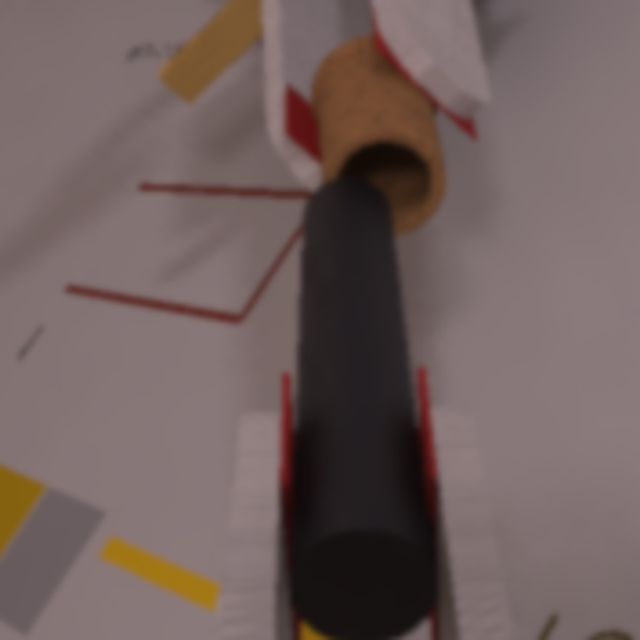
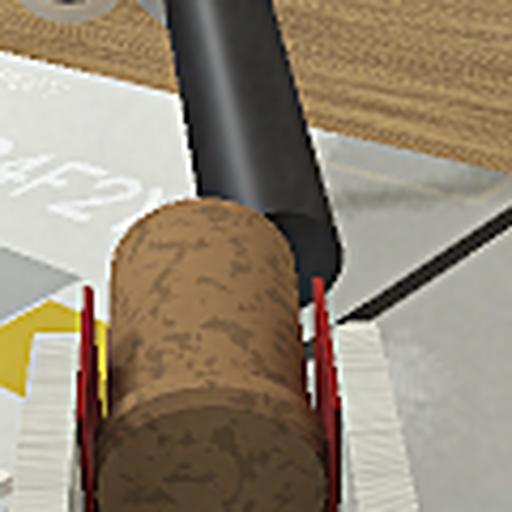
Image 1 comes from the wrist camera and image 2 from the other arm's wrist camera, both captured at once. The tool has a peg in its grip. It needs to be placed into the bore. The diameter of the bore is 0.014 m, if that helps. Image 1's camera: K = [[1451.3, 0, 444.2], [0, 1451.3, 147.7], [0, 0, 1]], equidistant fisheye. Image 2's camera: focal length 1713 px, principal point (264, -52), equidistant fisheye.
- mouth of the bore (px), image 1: (384, 184)
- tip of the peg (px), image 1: (347, 219)
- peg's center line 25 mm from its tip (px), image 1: (350, 287)
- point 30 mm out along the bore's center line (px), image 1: (396, 291)
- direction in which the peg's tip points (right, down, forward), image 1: [-0.08, -0.32, 0.95]
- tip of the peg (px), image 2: (277, 264)
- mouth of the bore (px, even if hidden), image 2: (202, 274)
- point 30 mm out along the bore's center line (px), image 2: (197, 130)
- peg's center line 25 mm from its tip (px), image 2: (245, 125)
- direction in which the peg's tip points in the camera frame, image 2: [0.14, 0.48, -0.87]
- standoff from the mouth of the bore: 0.0010 m
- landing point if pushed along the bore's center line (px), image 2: (278, 270)
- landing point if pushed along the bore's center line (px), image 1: (347, 216)

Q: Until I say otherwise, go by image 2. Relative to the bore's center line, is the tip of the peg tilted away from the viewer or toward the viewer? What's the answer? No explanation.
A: away

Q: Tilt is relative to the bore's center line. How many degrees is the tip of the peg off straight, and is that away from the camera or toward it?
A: 6°, away from the camera

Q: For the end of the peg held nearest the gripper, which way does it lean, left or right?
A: left

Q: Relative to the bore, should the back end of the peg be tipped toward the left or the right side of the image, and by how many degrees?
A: Toward the right side, 5 degrees

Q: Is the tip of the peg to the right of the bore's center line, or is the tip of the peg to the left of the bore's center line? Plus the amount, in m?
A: 0.0076 m right

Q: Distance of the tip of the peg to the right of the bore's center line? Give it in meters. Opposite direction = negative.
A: 0.0076
